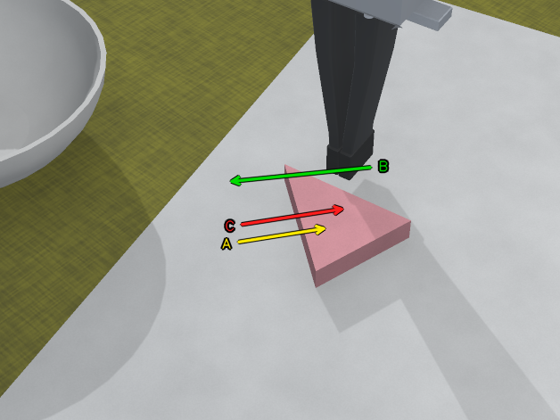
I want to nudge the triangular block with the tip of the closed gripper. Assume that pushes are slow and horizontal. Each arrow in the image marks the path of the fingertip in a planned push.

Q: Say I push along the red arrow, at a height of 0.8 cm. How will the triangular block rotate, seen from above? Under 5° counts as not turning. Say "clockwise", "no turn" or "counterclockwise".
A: clockwise
